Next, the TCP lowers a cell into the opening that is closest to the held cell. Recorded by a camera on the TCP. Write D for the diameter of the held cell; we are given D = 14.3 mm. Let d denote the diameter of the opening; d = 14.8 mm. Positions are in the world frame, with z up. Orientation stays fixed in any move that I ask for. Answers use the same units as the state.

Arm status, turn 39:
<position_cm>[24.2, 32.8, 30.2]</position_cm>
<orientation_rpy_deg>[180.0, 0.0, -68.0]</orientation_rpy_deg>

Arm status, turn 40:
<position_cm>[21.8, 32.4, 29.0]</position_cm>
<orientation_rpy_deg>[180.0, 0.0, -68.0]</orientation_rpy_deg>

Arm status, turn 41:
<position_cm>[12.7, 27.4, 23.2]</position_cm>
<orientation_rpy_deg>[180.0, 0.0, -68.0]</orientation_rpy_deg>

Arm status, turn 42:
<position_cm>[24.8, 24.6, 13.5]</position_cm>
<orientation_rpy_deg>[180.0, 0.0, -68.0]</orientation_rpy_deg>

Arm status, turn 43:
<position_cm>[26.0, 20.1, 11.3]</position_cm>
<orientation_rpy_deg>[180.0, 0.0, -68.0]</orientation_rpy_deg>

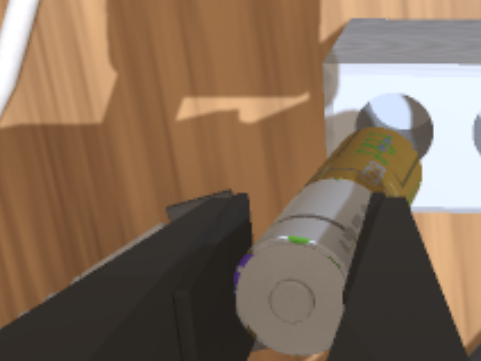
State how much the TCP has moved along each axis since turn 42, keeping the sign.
[1.2, -4.5, -2.2]

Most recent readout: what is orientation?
[180.0, 0.0, -68.0]

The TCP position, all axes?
[26.0, 20.1, 11.3]

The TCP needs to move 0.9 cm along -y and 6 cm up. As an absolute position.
[26.0, 19.2, 17.3]
